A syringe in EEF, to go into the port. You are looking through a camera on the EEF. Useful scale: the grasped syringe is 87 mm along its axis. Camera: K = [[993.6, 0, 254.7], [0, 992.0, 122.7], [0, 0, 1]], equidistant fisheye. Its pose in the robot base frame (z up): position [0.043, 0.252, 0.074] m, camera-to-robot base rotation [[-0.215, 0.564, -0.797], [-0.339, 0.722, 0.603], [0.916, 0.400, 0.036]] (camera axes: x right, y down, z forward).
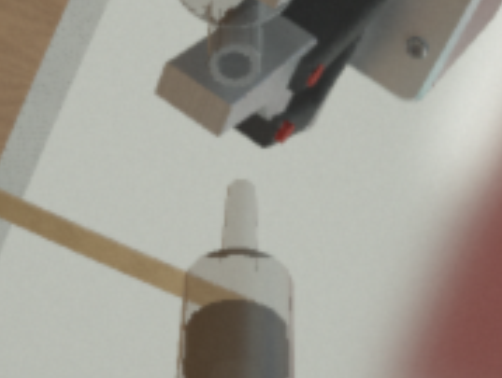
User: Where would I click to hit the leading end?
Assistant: [241, 189]

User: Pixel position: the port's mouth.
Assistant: [234, 65]

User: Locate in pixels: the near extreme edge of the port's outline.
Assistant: [234, 51]

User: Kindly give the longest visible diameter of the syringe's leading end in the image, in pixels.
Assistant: 28 px

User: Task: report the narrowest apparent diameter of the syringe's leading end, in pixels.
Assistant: 21 px

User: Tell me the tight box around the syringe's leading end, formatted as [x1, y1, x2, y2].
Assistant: [227, 179, 255, 200]

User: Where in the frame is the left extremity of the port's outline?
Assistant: [217, 65]

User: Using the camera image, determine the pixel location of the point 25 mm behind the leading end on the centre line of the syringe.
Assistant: [236, 333]

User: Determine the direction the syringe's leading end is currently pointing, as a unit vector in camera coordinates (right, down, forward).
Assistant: [0.01, -0.62, 0.79]

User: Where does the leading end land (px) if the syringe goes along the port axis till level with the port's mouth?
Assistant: [240, 79]

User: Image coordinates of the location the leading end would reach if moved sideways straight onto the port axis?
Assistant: [234, 175]

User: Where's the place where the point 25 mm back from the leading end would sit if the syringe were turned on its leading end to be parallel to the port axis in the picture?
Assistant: [242, 338]

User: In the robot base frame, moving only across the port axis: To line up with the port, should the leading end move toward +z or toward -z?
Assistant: -z

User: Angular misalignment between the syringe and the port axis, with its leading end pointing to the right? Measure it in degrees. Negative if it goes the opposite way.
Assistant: 2

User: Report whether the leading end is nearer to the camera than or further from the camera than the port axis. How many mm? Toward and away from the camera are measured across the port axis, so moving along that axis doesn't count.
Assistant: further, 2.6 mm

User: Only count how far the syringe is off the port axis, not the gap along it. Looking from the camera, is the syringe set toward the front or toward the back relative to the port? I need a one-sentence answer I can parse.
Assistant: It is set toward the back.

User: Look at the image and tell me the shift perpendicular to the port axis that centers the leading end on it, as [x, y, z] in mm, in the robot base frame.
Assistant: [0.4, -2.1, -1.7]

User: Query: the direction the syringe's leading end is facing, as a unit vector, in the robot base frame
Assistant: [-0.98, 0.02, -0.21]
